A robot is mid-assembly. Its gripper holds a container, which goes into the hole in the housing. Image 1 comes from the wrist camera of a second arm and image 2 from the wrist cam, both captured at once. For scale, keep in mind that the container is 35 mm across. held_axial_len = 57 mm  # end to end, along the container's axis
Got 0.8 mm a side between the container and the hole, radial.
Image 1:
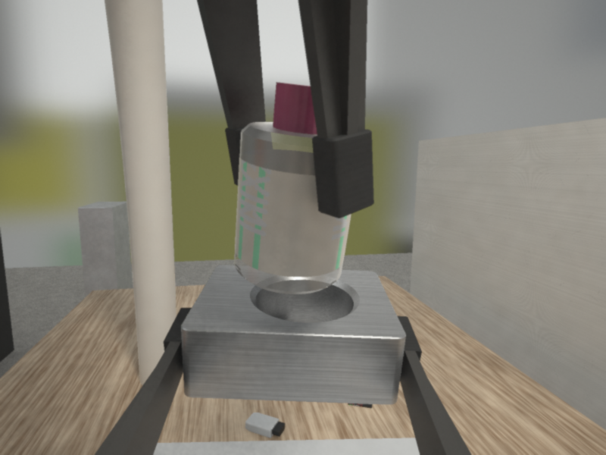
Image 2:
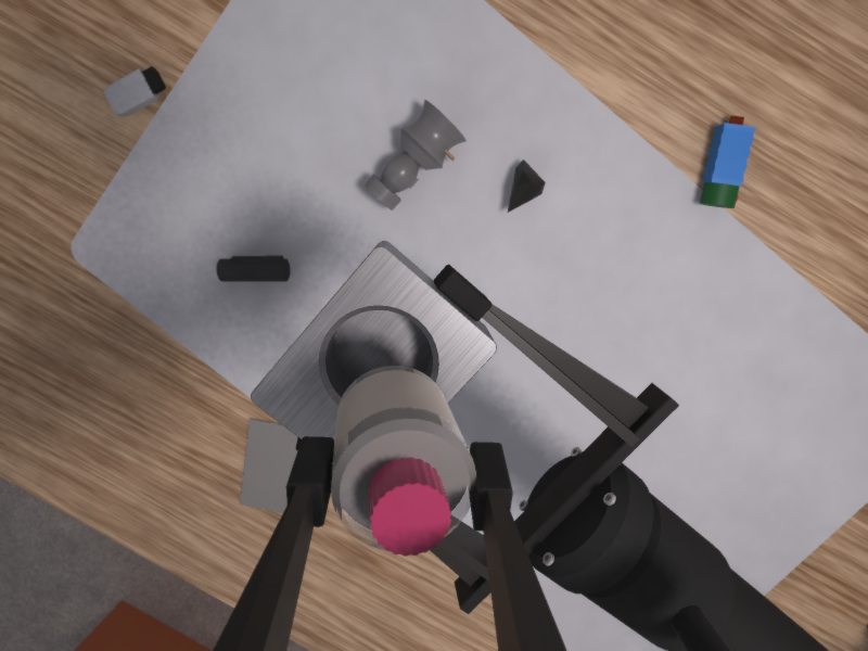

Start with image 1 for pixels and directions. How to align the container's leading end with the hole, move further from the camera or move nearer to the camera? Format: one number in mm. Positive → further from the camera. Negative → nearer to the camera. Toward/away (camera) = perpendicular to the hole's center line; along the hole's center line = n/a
12.1
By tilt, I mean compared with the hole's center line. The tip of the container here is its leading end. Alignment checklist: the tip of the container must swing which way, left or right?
right
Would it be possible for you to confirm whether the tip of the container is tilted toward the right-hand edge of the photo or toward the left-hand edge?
It is tilted toward the left-hand edge.
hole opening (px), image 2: (379, 364)
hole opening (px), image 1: (304, 294)
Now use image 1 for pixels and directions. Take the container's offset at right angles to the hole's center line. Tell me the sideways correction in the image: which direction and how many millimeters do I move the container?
Right, 6.4 mm
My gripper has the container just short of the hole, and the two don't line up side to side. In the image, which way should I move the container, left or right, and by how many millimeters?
Right, 6.4 mm
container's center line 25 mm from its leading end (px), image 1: (295, 196)
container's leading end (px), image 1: (287, 269)
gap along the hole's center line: 14.6 mm
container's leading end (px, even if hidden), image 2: (392, 416)
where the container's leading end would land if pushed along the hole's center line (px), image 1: (286, 309)
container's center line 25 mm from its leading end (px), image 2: (399, 452)
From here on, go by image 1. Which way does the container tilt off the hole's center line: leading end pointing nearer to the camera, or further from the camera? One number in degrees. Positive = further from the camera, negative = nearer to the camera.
5
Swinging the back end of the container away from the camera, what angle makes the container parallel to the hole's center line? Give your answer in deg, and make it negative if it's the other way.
5
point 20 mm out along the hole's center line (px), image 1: (307, 243)
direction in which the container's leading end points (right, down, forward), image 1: [-0.11, 0.93, 0.35]
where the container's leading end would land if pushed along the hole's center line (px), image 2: (394, 400)
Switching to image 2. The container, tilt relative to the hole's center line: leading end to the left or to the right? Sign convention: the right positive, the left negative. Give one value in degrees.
-6
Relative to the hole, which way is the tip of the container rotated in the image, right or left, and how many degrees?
Left, 6 degrees
